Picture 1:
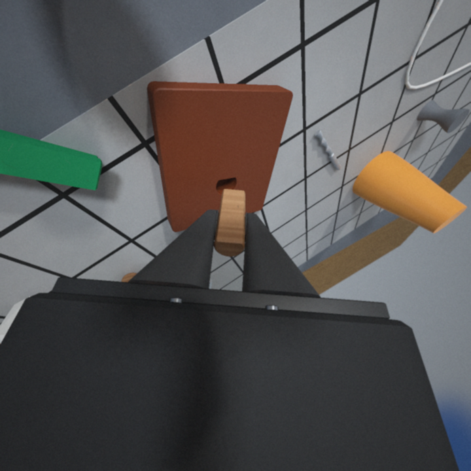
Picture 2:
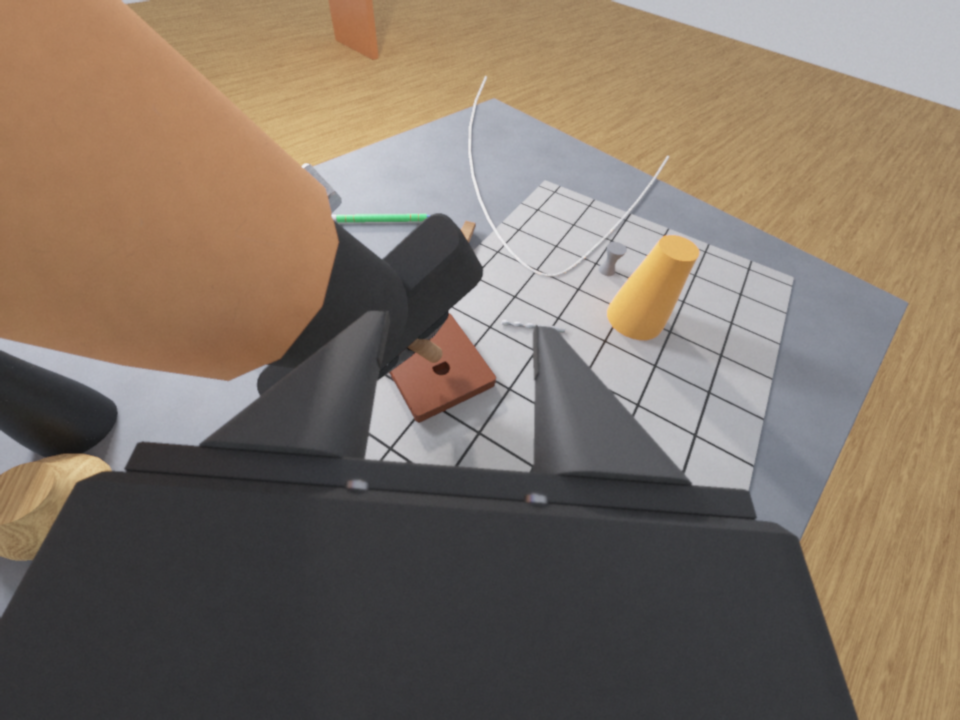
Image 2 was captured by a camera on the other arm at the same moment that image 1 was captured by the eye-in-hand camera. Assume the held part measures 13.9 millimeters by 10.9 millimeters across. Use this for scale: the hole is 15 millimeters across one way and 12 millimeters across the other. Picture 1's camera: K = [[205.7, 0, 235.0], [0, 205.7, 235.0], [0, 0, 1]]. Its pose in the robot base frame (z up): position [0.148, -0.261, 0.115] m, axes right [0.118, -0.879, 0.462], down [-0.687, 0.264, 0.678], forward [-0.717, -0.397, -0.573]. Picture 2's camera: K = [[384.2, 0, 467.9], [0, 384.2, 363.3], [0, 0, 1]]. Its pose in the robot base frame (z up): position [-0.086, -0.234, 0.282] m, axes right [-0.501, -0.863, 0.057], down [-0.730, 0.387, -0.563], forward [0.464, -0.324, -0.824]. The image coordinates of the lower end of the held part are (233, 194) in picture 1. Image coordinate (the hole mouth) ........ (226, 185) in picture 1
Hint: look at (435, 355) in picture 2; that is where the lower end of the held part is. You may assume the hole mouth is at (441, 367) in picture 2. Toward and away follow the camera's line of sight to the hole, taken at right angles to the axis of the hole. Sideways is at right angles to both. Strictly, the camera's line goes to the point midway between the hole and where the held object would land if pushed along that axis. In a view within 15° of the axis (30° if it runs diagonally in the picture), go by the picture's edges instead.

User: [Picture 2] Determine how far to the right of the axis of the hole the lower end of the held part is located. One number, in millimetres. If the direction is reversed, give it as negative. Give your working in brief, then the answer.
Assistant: Tip at (435, 355), hole at (441, 367)
Gap along the axis ≈ 16.0 mm
Pushed straight in, it lands at (435, 366)
Its miss has a component of 5.8 px left
Scale that way ≈ 1.19 px/mm
Offset = 5.8 / 1.19 = 4.9 mm
Final answer: -4.9
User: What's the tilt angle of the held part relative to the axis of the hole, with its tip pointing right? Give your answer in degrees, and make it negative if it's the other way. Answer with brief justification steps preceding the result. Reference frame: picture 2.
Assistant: Tip at (435, 355)
30 mm back along its center line: (416, 341)
If it were straight, that would be at (434, 331)
The difference has a component of 18.6 px left
At about 1.35 px/mm, that's 18.6 / 1.35 = 13.8 mm
Its rear end leans asin(13.8 / 30) = 27° that way, so its tip points right
Final answer: 27
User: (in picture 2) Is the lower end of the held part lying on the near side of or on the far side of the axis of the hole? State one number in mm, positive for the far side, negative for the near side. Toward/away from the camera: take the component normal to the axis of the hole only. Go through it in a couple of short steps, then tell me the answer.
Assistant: Picture 2: tip at (435, 355), hole at (441, 367)
Picture 1: tip at (233, 194), hole at (226, 185)
Let g be the gap along the axis, d the offset away from picture 2's camera, and s the offset to the right in picture 2
s ≈ -4.9 mm
In picture 2 it looks 10.3 mm out along the axis: 0.55 g + 0.83 d + 0.01 s = 10.3
In picture 1 it looks 7.0 mm out along the axis: 0.68 g - 0.32 d + 0.66 s = 7.0
Solving: g = 15.9 mm, d = 1.9 mm
Final answer: 1.9
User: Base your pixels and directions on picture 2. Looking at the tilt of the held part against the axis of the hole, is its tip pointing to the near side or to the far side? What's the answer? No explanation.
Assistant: Far side
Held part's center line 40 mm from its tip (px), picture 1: (229, 244)
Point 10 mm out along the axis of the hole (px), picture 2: (441, 361)
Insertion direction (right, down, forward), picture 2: [-0.06, 0.56, 0.82]
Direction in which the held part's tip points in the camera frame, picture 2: [0.40, 0.31, 0.86]
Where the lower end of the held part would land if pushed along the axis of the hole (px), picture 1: (222, 180)
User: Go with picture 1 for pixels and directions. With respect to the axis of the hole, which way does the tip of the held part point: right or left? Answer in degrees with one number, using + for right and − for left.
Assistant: 23
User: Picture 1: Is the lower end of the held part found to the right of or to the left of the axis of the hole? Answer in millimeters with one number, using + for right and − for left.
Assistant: -0.5
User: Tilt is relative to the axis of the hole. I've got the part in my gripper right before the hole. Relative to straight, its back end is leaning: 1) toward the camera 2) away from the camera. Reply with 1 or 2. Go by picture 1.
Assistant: 1
